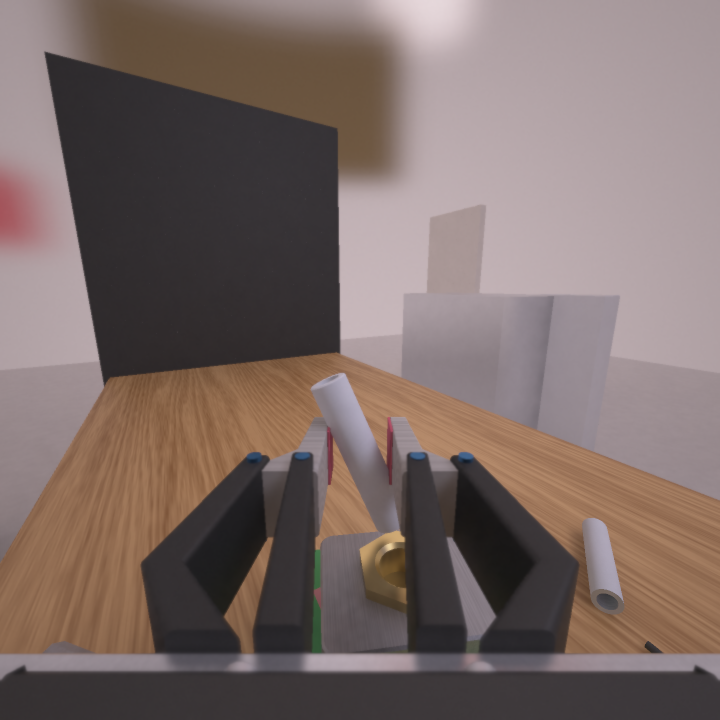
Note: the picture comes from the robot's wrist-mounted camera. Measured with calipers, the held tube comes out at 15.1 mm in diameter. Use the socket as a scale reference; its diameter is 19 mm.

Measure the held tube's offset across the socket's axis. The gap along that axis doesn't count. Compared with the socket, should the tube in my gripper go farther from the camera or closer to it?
It should go closer to the camera.
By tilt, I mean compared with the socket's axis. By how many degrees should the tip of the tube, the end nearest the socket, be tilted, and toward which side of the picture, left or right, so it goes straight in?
24.0° to the left
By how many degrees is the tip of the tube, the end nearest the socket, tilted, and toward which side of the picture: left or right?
24.0° to the right
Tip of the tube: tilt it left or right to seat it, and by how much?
Left by 24.0°
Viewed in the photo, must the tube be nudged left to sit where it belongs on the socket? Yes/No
No
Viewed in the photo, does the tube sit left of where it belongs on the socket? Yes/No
Yes
